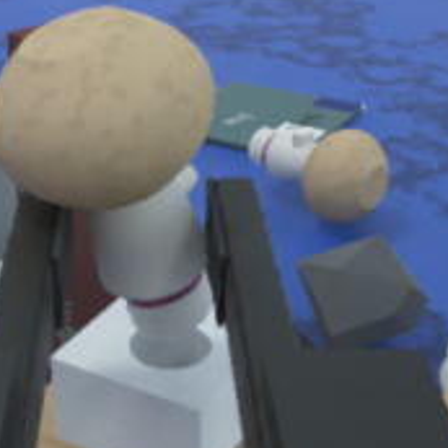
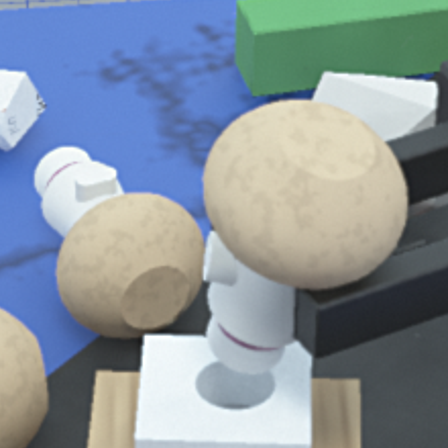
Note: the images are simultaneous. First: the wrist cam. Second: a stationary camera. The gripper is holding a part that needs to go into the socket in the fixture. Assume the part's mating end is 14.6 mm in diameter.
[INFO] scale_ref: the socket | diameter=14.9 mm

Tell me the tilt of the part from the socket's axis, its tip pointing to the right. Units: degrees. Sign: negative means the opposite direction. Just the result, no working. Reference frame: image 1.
16
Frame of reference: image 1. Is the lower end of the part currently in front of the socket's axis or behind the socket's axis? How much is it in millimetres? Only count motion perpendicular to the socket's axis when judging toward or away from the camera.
in front, 2.0 mm
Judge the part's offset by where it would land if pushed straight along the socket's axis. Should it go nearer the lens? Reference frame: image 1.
No
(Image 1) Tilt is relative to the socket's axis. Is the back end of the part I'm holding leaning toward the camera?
Yes.
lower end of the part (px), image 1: (173,311)
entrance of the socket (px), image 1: (170,344)
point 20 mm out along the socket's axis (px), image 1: (171,246)
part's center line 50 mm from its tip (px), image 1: (81,54)
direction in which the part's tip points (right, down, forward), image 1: [0.28, 0.82, 0.50]
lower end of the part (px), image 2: (244,343)
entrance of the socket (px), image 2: (235,383)
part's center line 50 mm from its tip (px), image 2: (320,156)
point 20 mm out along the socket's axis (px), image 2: (237,297)
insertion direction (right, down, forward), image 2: [-0.03, 0.76, 0.64]
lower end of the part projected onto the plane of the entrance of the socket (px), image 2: (243,379)
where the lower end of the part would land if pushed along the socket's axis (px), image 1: (172,351)
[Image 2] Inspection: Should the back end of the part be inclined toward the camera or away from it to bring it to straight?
The back end should be inclined 11° away from the camera.
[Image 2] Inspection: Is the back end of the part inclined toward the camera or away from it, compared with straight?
The back end is inclined 11° toward the camera.
